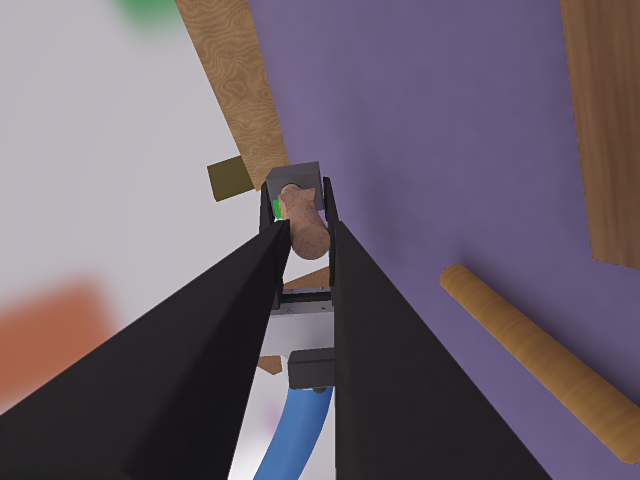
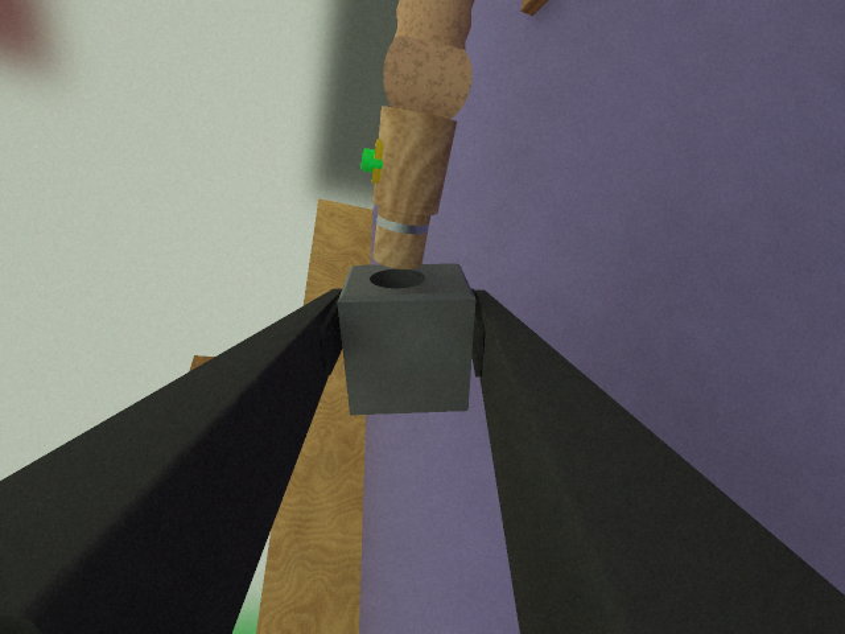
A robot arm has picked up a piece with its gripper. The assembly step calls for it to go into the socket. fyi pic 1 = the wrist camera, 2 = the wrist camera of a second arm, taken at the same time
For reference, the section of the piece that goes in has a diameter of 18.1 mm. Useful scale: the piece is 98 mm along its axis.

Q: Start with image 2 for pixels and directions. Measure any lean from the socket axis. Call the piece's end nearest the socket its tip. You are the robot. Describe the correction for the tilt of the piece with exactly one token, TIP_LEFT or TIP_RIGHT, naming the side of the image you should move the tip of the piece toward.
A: TIP_RIGHT

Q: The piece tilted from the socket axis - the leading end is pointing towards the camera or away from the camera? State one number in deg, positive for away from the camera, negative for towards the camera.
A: 0.9

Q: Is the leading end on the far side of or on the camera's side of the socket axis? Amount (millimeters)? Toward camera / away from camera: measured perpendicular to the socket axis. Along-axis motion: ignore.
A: far side, 2.0 mm

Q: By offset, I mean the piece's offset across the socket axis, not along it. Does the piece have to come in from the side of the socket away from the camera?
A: Yes
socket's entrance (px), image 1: (292, 195)
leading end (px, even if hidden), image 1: (291, 194)
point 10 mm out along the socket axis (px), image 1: (291, 198)
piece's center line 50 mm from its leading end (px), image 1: (299, 213)
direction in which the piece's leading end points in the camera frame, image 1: [-0.20, -0.40, 0.90]
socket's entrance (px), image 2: (397, 277)
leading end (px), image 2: (397, 261)
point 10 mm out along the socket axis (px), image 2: (396, 251)
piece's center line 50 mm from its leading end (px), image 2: (420, 106)
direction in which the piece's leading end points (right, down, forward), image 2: [-0.17, 0.88, 0.44]
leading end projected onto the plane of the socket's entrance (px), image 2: (397, 276)
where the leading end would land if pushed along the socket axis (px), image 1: (291, 192)

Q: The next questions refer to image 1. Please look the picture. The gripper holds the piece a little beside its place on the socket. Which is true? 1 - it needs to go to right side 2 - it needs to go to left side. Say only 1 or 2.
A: 1

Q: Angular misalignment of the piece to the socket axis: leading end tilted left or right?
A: left

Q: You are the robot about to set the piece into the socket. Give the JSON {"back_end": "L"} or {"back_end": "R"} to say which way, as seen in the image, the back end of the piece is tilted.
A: {"back_end": "R"}
